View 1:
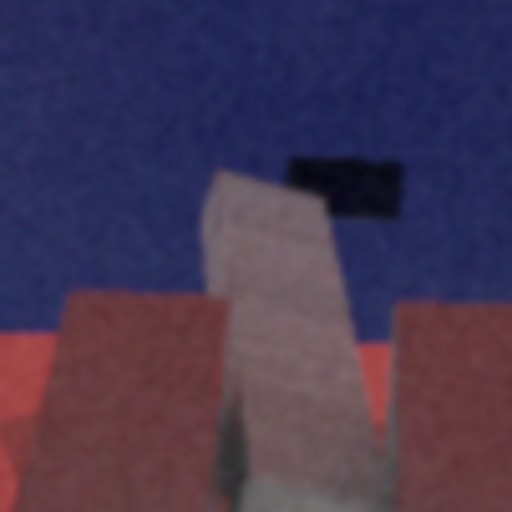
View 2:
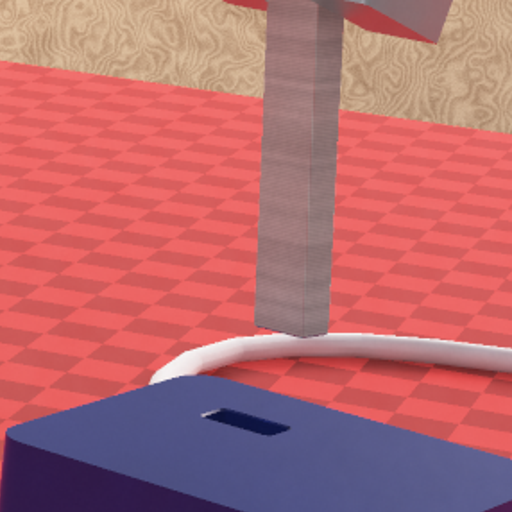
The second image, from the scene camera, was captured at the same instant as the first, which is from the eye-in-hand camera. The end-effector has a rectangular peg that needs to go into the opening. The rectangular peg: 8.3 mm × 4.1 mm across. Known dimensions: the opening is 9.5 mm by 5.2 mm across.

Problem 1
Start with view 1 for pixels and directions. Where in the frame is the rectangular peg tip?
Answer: (262, 207)

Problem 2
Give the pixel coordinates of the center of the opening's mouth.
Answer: (343, 188)

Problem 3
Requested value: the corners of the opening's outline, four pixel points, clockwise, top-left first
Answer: (286, 156), (403, 160), (400, 221), (284, 216)

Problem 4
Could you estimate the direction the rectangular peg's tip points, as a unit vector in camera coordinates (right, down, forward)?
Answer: [-0.17, -0.24, 0.96]

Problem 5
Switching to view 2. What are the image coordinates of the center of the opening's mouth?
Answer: (246, 421)

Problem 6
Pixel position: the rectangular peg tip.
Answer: (290, 330)

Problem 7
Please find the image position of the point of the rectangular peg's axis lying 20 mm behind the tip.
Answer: (298, 155)

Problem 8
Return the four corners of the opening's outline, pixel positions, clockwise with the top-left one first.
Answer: (199, 415), (224, 408), (292, 427), (268, 435)

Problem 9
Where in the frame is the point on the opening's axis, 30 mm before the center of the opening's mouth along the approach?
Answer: (279, 170)

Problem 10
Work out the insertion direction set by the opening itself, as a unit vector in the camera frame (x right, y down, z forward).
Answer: [-0.07, 0.93, 0.36]

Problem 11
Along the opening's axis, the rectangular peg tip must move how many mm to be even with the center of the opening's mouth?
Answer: 13.0 mm

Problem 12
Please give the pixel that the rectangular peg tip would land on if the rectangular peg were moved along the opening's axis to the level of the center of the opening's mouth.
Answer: (275, 440)

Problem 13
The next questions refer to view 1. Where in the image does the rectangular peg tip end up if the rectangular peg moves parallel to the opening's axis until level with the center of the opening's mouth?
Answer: (269, 148)

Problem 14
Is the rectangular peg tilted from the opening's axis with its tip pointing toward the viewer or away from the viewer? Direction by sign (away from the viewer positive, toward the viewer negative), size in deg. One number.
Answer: 0.5

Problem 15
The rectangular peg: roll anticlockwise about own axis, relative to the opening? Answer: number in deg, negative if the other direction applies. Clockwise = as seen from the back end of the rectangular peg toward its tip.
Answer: -16.3

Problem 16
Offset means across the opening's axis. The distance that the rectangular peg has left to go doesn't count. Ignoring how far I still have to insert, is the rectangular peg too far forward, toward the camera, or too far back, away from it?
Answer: It's too far forward.

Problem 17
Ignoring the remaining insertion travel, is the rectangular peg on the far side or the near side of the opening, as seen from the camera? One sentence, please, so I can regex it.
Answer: It is on the near side.

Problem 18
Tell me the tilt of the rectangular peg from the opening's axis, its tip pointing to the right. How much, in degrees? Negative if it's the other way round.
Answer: -5.6
